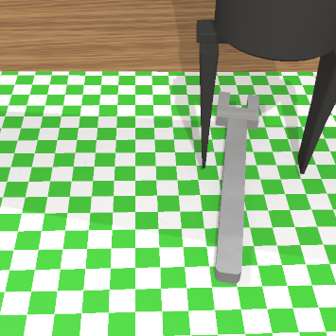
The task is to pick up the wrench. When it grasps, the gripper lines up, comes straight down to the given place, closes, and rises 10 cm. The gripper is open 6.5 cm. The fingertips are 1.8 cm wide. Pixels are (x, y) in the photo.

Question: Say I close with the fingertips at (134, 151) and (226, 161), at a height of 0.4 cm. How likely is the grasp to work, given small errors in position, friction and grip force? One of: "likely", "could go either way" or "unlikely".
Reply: unlikely
